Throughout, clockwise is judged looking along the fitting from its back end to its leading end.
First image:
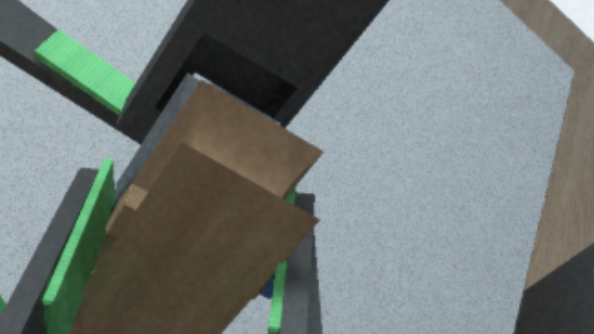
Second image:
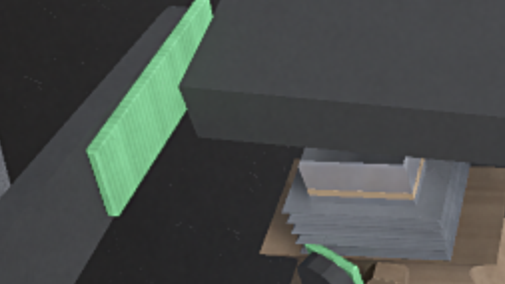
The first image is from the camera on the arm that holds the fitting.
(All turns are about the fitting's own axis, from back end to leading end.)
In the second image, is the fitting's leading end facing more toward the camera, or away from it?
toward

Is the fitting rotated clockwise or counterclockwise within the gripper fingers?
clockwise

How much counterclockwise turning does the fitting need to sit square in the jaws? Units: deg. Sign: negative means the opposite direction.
28
